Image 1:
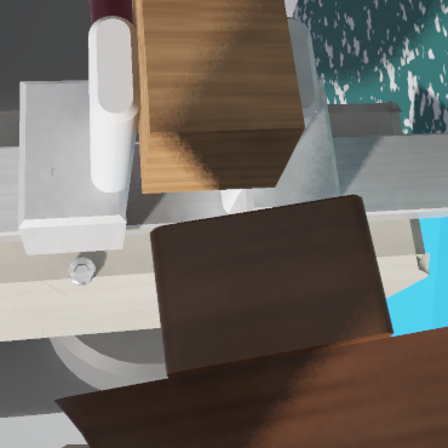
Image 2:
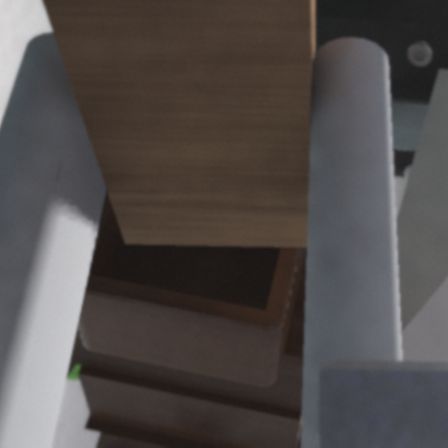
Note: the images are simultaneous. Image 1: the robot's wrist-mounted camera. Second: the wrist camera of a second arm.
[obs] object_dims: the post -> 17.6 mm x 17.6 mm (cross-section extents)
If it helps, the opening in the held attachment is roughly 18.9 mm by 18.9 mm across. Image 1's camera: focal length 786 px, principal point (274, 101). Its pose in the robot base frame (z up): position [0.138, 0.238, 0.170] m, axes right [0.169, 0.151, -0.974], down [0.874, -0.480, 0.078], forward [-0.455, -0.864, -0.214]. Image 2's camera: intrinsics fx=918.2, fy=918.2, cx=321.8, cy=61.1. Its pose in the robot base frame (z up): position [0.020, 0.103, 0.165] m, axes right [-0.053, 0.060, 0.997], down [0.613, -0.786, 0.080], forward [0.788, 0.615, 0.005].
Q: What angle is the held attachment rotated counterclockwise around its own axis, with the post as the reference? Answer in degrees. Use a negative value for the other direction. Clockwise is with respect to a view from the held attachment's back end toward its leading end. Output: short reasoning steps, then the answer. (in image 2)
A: Across its leading end, its midline runs from (98, 194) to (302, 234)
Matched to the post, that would run from (93, 208) to (304, 220)
So it's rolled about 9° counterclockwise
Answer: 9

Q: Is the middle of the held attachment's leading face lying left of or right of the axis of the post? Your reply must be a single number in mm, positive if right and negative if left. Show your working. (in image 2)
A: Leading end at (199, 214), post at (225, 166)
Gap along the axis ≈ 9.5 mm
Pushed straight on, it lands at (191, 168)
Its miss has a component of 34.2 px left
Scale that way ≈ 10.02 px/mm
Offset = 34.2 / 10.02 = 3.4 mm
Answer: -3.4

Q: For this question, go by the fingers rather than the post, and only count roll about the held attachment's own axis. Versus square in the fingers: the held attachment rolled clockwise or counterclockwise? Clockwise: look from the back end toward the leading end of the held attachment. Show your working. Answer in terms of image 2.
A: Across its leading end, its midline runs from (98, 194) to (302, 234)
Square in the fingers, that would run from (99, 191) to (302, 238)
So it's rolled about 2° clockwise
Answer: clockwise

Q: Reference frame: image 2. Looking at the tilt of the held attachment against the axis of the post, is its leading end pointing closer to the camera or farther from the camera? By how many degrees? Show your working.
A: Leading end at (199, 214)
50 mm back along its center line: (207, 393)
If it were straight, that would be at (230, 374)
The difference has a component of 14.8 px closer to the camera
At about 6.59 px/mm, that's 14.8 / 6.59 = 2.2 mm
Its back end leans asin(2.2 / 50) = 3° that way, so its leading end points farther from the camera
Answer: farther, 3 degrees
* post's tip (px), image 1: (219, 162)
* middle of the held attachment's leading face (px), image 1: (255, 236)
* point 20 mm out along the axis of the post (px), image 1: (236, 329)
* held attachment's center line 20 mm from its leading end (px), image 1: (286, 417)
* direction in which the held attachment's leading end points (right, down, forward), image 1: [-0.18, -0.90, 0.39]
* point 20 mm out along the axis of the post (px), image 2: (237, 255)
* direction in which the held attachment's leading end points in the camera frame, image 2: [0.08, -0.66, -0.75]
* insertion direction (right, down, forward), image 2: [0.01, -0.62, -0.79]
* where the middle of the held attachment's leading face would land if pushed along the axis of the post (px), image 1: (246, 162)

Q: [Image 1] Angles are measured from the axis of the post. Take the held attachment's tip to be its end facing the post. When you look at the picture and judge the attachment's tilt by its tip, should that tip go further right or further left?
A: The tip should go further right.

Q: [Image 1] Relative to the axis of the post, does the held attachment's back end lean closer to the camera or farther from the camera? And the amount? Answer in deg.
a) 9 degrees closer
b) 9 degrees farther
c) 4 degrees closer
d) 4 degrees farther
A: d

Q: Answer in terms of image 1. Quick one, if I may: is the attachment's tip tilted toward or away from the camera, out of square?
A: Toward
